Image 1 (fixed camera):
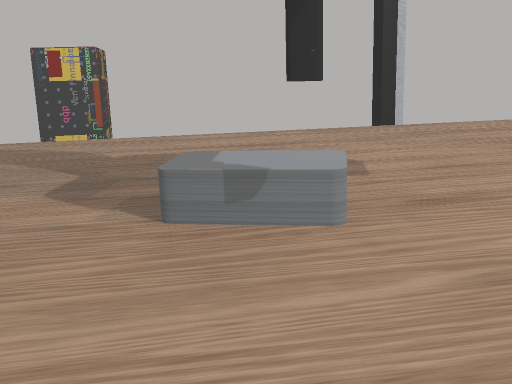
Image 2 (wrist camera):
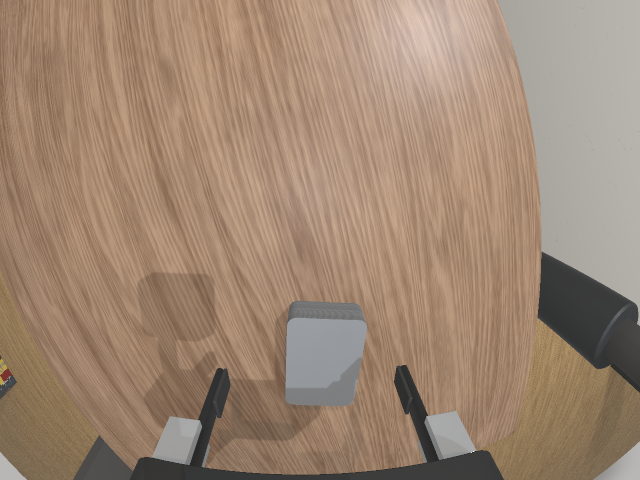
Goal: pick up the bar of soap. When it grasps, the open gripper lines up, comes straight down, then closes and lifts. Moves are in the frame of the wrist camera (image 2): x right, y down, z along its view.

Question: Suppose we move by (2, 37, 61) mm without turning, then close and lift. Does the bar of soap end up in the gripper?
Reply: Yes

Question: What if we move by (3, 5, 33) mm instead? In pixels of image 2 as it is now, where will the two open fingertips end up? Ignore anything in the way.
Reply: (247, 363) and (387, 360)

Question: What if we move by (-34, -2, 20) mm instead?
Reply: (187, 355) and (332, 359)
